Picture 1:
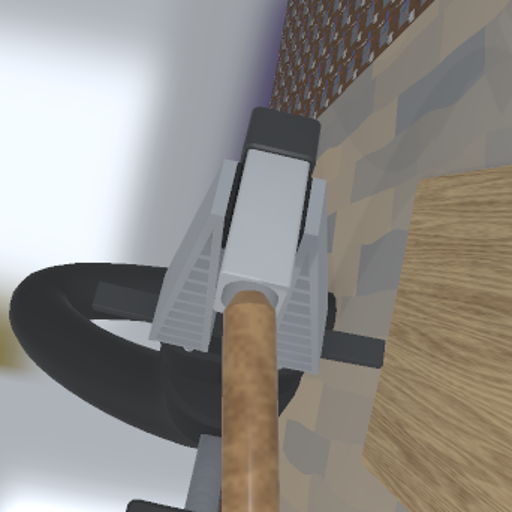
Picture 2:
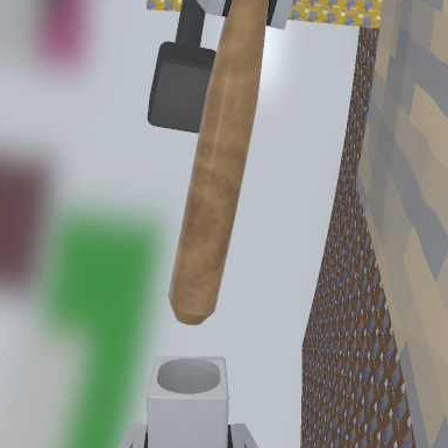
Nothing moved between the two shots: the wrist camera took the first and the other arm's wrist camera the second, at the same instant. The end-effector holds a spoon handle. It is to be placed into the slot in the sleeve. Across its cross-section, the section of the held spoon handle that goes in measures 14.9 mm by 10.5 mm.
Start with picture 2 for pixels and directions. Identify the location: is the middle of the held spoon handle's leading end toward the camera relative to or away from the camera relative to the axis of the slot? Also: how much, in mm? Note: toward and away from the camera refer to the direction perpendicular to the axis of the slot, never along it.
away, 16 mm

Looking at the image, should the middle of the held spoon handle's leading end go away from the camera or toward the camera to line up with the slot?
toward

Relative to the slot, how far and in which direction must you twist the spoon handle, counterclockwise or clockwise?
Twist it 10° clockwise.

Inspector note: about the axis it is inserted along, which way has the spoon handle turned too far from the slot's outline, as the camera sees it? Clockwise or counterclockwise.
counterclockwise

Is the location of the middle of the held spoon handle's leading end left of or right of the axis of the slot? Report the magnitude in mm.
0 mm

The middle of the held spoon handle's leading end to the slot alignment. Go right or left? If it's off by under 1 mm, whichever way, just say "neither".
neither
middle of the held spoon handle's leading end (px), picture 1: (250, 298)
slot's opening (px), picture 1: (249, 299)
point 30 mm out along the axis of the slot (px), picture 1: (225, 422)
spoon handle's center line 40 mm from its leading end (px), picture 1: (251, 497)
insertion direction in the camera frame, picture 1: [0.16, -0.81, 0.57]
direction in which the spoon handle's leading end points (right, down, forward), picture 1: [-0.01, -0.87, 0.49]
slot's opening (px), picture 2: (189, 374)
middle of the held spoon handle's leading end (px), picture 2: (188, 316)
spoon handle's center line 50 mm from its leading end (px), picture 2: (229, 107)
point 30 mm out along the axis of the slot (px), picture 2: (189, 238)
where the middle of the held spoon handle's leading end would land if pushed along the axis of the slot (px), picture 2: (188, 346)
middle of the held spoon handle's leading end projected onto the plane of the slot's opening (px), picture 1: (256, 266)
